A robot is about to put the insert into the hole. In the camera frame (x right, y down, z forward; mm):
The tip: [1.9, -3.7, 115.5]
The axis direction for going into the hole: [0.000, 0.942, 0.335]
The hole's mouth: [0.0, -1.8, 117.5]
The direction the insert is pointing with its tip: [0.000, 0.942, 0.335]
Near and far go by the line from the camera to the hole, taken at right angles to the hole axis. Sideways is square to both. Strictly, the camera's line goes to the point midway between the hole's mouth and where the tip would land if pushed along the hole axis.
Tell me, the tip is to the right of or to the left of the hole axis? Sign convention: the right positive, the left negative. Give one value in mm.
1.9
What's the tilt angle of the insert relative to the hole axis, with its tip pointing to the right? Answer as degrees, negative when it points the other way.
0.0
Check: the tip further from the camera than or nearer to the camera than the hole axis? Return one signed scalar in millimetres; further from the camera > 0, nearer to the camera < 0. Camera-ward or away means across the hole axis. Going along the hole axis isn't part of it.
-1.2
